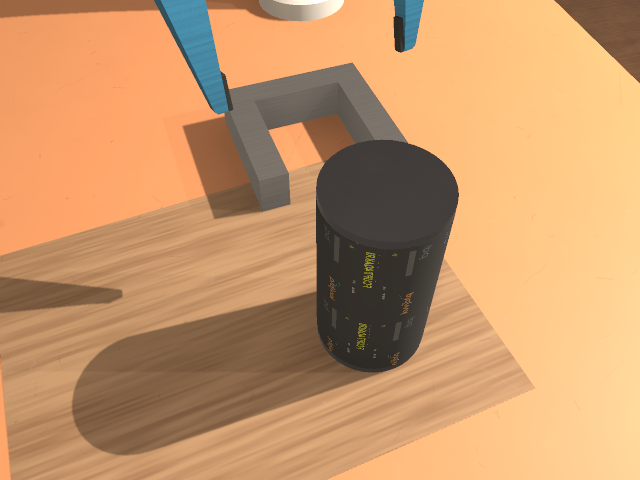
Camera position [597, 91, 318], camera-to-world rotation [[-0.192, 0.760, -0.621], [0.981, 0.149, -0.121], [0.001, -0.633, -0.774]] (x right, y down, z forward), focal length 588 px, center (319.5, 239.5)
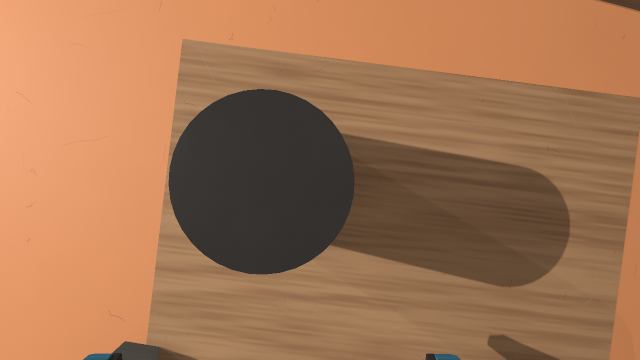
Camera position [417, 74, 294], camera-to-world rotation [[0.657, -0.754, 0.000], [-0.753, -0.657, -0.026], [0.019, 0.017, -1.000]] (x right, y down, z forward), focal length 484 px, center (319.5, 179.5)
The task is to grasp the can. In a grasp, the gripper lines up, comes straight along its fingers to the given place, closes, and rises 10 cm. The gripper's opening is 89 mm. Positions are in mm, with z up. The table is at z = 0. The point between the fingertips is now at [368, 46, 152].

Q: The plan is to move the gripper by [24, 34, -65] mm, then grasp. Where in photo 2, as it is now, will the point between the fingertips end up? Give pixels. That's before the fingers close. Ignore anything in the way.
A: [262, 207]

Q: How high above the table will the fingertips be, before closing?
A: 87 mm

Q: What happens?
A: It's held firmly, and lifts cleanly.
